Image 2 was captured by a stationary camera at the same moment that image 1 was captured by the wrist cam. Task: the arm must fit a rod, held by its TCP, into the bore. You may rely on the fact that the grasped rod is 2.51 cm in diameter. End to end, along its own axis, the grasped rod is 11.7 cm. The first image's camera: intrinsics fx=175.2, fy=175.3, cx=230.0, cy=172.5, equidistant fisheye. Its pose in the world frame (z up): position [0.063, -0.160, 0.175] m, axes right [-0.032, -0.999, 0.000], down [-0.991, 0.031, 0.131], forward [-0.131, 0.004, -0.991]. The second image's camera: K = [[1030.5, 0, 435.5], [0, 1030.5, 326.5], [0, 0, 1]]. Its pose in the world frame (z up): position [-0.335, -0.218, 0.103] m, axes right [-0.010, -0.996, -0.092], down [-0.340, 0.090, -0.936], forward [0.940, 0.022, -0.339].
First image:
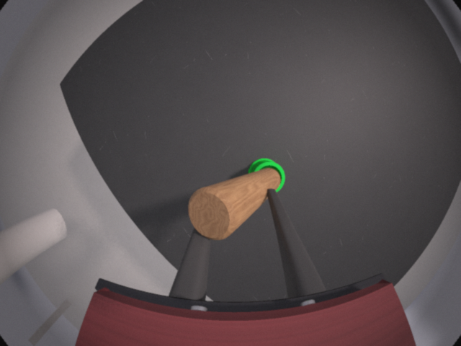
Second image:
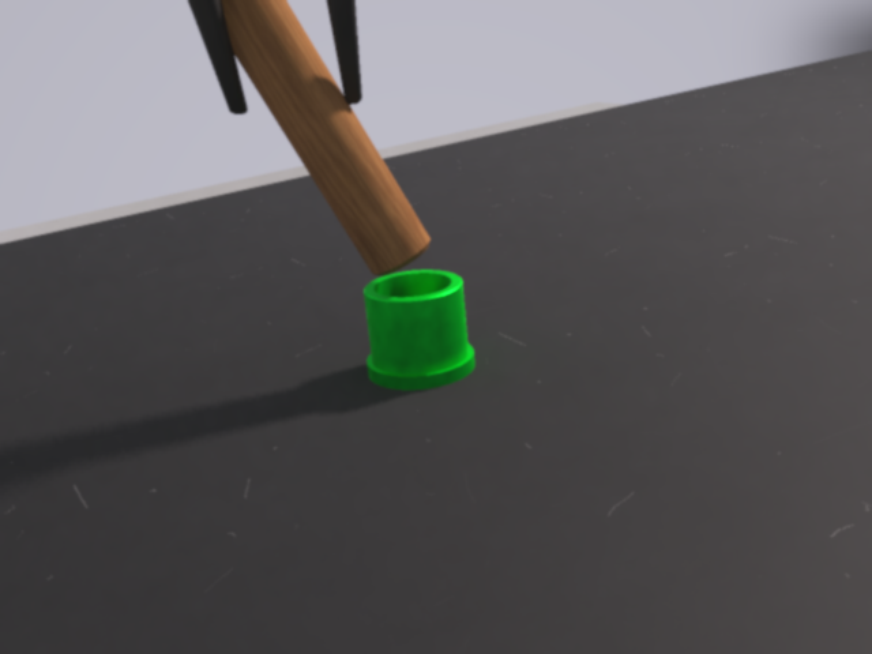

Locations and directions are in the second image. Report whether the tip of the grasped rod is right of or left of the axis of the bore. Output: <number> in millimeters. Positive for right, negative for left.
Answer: -2.3
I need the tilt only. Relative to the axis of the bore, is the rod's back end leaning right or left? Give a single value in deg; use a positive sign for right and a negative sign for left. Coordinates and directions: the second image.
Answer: -25.1
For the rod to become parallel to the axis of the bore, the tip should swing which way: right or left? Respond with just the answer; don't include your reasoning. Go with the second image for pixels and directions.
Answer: Left
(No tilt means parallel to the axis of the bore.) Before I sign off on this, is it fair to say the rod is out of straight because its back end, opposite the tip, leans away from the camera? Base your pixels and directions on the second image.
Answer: Yes
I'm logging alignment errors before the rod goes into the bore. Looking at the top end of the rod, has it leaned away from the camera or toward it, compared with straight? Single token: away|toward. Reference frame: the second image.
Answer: away
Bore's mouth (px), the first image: (269, 178)
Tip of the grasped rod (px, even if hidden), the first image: (269, 179)
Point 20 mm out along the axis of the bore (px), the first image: (273, 181)
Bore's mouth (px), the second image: (412, 284)
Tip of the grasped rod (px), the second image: (403, 260)
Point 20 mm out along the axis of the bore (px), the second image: (407, 232)
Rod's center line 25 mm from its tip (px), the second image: (368, 202)
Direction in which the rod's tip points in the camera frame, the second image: [0.51, 0.82, 0.27]
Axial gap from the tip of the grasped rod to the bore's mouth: 9.6 mm
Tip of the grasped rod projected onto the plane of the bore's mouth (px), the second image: (406, 285)
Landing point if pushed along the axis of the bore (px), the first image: (267, 178)
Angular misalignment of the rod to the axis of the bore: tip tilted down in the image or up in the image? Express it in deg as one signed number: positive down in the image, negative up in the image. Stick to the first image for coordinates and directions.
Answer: 1.1
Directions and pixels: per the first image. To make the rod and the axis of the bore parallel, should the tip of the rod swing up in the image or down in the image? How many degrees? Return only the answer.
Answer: 1.1° up
